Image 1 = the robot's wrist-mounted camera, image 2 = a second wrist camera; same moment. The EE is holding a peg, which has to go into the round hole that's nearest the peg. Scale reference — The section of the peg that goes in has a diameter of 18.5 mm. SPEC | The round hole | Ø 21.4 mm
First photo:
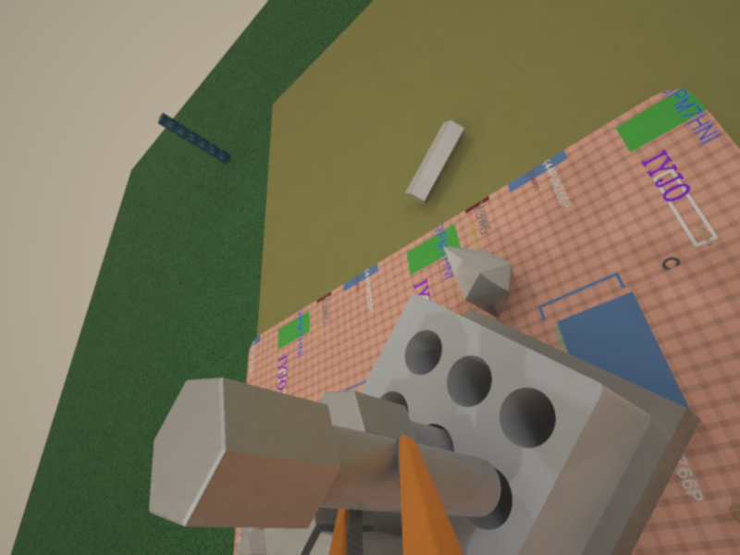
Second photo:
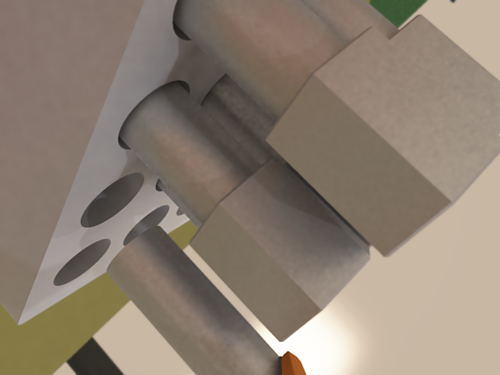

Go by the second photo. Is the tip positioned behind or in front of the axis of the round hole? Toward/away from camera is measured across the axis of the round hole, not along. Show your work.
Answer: The second photo: tip at (134, 249), round hole at (113, 200)
The first photo: tip at (475, 486), round hole at (484, 496)
Let g be the gap along the axis, d the offset away from the second photo's camera, and s the offset to the right in the second photo
s ≈ -4.6 mm
In the second photo it looks 13.7 mm out along the axis: 0.94 g + 0.34 d + 0.01 s = 13.7
In the first photo it looks -2.8 mm across the axis (down is positive): -1.0 d + 0.1 s = -2.8
Solving: g = 13.8 mm, d = 2.3 mm
Final answer: behind

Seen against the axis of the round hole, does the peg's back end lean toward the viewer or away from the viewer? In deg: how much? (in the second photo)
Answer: 0 degrees

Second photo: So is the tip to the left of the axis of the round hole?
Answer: yes
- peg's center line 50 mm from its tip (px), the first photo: (377, 472)
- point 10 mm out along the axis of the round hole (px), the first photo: (470, 494)
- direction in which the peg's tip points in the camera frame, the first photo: [0.68, 0.37, 0.64]
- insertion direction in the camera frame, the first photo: [0.68, 0.37, 0.64]
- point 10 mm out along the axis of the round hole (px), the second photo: (137, 226)
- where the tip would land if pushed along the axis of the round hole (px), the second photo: (102, 213)
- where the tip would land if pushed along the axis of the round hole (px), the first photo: (495, 488)

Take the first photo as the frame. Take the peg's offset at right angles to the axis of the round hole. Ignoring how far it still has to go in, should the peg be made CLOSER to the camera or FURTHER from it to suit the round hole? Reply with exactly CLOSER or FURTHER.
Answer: FURTHER

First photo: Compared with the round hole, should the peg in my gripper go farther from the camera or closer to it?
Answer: It should go farther from the camera.

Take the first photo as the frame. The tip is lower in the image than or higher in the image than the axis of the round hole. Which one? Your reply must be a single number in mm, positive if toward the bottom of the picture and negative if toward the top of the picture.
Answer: -2.9

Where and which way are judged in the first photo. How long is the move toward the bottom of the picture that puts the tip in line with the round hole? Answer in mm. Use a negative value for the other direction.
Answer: +2.9
